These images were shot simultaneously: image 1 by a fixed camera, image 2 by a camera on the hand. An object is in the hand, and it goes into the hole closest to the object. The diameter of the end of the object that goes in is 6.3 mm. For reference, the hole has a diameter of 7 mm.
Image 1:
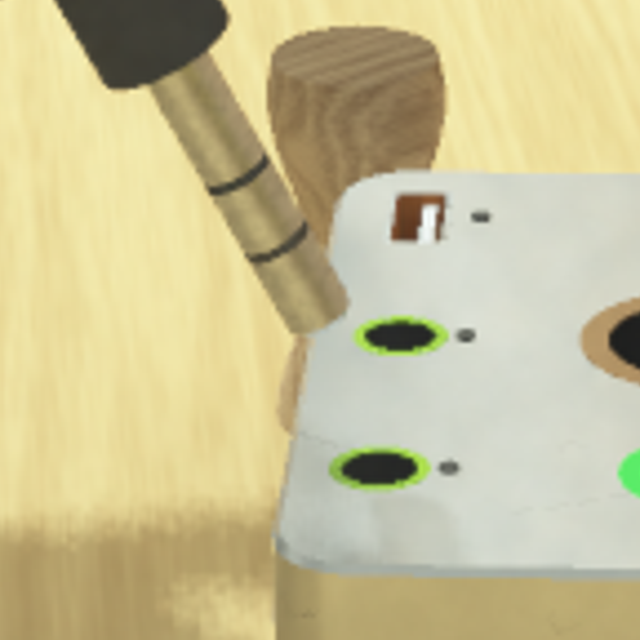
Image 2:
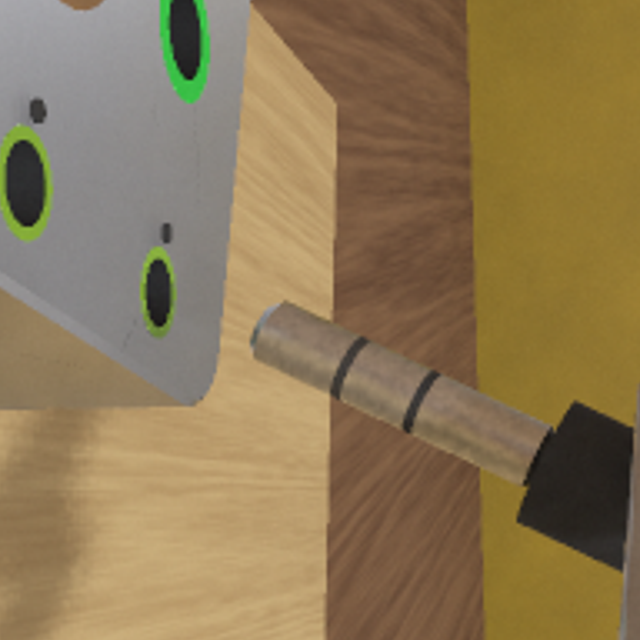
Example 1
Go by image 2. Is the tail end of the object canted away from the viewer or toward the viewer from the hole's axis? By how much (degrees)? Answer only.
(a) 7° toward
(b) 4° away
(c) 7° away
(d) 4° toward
d
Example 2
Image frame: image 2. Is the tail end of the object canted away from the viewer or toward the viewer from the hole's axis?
toward
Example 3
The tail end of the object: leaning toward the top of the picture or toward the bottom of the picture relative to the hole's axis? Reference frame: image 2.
down
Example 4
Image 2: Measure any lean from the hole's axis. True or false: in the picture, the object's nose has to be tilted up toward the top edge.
False
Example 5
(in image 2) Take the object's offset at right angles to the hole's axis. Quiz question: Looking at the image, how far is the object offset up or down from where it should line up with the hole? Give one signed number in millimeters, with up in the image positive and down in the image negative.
-3.5 mm
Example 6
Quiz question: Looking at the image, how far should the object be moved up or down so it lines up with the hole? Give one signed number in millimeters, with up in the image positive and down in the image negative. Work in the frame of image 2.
+3.5 mm
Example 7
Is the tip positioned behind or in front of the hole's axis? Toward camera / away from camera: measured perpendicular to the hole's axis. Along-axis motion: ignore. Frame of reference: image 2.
in front
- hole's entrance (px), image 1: (379, 468)
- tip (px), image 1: (324, 322)
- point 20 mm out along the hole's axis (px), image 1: (375, 265)
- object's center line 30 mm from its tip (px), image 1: (166, 48)
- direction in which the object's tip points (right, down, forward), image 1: [0.43, 0.76, 0.48]
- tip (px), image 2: (263, 326)
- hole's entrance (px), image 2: (158, 292)
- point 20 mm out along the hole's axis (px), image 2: (360, 289)
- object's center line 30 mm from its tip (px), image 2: (546, 461)
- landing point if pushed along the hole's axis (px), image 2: (134, 328)
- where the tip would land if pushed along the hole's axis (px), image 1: (327, 444)
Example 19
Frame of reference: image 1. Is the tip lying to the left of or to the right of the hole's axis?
left
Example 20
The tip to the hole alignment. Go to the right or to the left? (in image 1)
right
